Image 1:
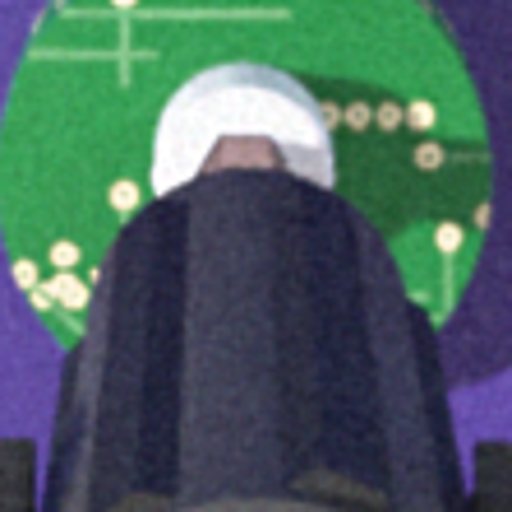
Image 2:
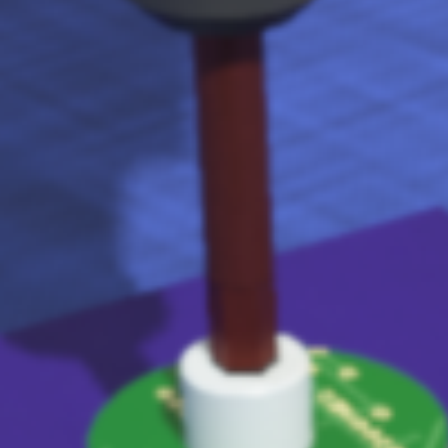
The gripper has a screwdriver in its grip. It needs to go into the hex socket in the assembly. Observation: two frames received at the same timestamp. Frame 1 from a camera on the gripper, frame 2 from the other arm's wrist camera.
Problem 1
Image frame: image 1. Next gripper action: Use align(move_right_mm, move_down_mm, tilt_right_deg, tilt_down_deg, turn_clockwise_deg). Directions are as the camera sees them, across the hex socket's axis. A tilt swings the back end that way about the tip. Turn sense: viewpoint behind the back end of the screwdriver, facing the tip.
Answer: align(-0.1, 0.0, 0, 0, 0)
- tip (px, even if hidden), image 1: (245, 178)
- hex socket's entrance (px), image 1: (244, 178)
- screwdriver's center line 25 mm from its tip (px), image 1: (247, 264)
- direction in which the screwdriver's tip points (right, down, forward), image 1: [0.01, -0.10, 1.00]
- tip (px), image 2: (244, 358)
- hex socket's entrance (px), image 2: (245, 359)
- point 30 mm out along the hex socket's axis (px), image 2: (230, 86)
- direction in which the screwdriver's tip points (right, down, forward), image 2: [0.00, 0.83, 0.55]
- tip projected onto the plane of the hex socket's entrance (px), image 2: (244, 359)
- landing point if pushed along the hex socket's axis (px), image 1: (245, 178)
